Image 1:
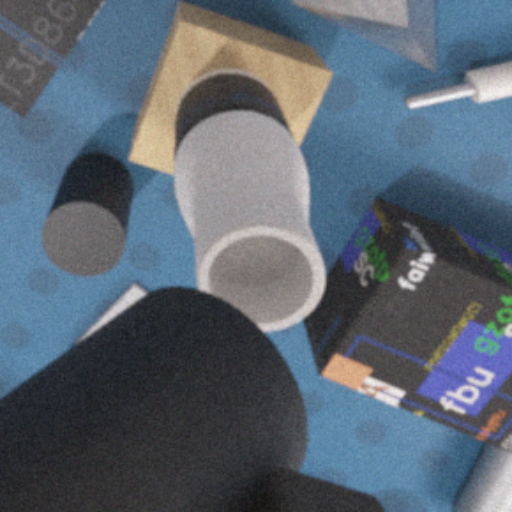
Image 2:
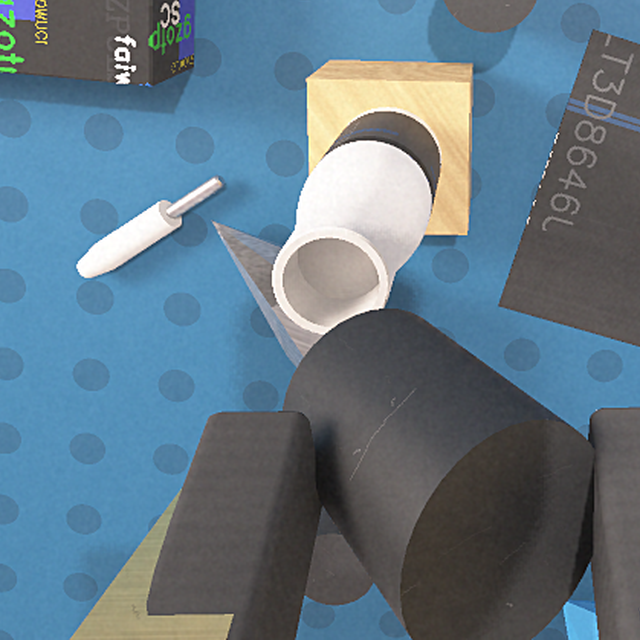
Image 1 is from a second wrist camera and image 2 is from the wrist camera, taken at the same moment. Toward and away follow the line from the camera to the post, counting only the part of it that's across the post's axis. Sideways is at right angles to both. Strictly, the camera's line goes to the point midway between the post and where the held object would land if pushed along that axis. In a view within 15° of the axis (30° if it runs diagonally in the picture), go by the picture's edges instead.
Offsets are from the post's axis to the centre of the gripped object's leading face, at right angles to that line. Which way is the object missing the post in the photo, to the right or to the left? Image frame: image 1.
It's missing it to the left.

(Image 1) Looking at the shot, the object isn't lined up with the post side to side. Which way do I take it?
Right

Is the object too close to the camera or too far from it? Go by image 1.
Too close

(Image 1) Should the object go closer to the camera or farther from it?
Farther

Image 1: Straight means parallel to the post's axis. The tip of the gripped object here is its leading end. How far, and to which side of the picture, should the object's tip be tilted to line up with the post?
31.6° to the left

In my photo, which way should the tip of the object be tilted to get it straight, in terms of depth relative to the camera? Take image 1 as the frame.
Toward the camera

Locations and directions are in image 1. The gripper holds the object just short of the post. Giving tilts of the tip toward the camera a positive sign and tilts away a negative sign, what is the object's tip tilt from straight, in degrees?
-11.7°
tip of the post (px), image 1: (260, 280)
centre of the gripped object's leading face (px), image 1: (205, 388)
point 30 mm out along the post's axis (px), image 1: (296, 457)
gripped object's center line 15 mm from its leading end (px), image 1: (117, 481)
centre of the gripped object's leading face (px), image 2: (370, 395)
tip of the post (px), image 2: (330, 283)
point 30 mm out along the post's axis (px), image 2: (279, 394)
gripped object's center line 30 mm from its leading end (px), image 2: (500, 530)
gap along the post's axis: 27 mm
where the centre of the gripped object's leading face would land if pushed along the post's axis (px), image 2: (397, 295)
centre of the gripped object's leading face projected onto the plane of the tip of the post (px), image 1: (198, 246)
